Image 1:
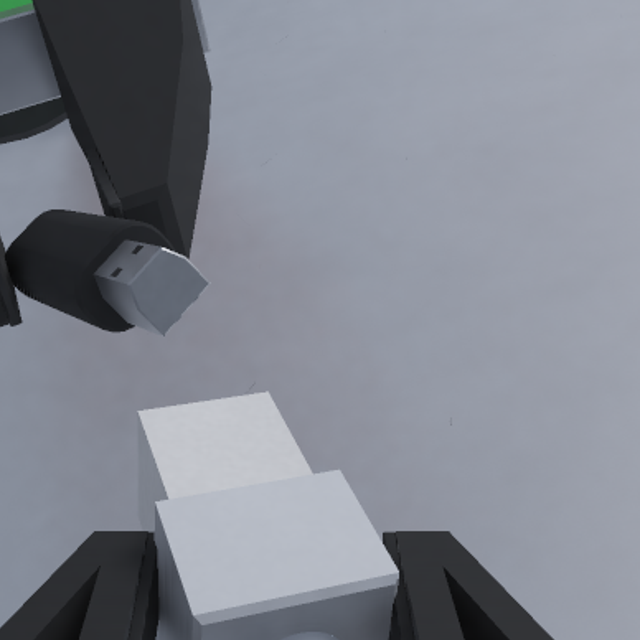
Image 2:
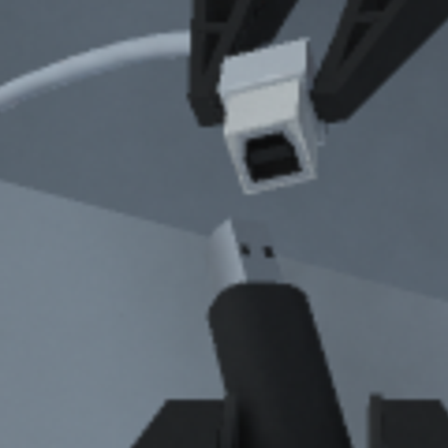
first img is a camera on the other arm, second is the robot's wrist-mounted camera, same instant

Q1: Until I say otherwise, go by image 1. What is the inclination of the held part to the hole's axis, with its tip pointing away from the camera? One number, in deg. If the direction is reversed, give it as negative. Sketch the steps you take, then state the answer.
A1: Tip at [167, 288]
50 mm back along its center line: [41, 252]
If it were straight, that would be at [90, 126]
The difference has a component of 83.1 px farther from the camera
At about 6.02 px/mm, that's 83.1 / 6.02 = 13.8 mm
Its tail end leans asin(13.8 / 50) = 16° that way, so its tip points closer to the camera
=> -16
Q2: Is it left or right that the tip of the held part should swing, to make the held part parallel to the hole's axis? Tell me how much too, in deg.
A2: 17° left
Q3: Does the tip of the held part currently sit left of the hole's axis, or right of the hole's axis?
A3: Right
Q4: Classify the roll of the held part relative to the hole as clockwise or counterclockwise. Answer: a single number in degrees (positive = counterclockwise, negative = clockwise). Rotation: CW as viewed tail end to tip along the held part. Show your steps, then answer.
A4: Across its tip, its midline runs from [142, 315] to [190, 261]
Matched to the hole, that would run from [132, 294] to [200, 282]
So it's rolled about 38° clockwise
=> -38
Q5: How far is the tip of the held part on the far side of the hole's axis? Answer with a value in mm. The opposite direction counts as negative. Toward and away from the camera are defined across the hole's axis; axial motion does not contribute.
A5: -1.5
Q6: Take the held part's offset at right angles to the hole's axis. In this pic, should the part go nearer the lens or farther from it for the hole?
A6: Farther
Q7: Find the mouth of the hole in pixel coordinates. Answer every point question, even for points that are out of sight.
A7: [202, 453]
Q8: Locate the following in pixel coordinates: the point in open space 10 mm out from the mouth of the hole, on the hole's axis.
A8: [176, 390]
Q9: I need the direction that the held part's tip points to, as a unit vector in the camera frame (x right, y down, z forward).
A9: [0.46, 0.01, -0.89]
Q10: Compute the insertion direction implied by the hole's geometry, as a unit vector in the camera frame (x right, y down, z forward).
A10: [0.31, 0.38, -0.87]
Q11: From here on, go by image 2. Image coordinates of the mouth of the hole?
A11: [270, 156]
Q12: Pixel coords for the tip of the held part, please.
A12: [238, 236]
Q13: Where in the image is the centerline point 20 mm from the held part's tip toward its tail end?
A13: [270, 353]
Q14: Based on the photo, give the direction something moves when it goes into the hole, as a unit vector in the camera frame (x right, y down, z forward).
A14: [0.00, -0.65, 0.76]
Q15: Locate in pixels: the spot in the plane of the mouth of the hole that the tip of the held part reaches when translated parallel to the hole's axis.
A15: [249, 146]
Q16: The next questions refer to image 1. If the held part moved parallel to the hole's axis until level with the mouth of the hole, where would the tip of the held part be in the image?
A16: [231, 424]
